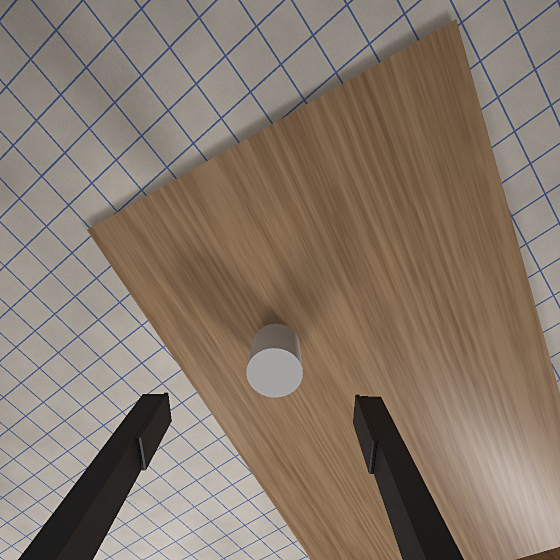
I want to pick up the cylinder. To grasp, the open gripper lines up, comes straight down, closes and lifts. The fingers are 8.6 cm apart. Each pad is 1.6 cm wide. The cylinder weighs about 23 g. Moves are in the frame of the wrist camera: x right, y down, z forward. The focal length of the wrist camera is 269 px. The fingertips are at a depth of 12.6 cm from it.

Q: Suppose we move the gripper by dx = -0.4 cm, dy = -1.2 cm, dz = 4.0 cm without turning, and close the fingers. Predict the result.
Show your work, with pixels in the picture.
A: Open fingertips: [190, 357] and [329, 358]
Their height above the table: 1.8 cm
Way in: clear.
The fingers overlap it by 1.4 cm from their tips.
Width at the pads: 3.1 cm
Once gripped, the pads press on it head-on.
Weight: about 23 g
Center of mass: [275, 358], 0.1 cm horizontally from the middle of where it's gripped
The pads can hold that.
Answer: It's held firmly, and lifts cleanly.

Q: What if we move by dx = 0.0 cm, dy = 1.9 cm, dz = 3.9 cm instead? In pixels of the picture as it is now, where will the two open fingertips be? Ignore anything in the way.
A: [196, 407] and [336, 409]

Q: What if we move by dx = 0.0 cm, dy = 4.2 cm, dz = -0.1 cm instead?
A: [169, 497] and [354, 500]

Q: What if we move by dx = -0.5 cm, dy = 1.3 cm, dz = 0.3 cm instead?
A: [162, 429] and [342, 432]

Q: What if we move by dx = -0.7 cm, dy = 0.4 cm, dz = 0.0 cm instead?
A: [156, 414] and [339, 416]

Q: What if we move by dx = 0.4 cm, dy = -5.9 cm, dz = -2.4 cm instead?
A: [155, 281] and [381, 282]

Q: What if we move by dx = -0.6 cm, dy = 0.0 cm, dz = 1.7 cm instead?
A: [172, 391] and [333, 392]

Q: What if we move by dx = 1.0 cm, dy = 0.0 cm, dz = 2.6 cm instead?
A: [207, 384] and [358, 386]
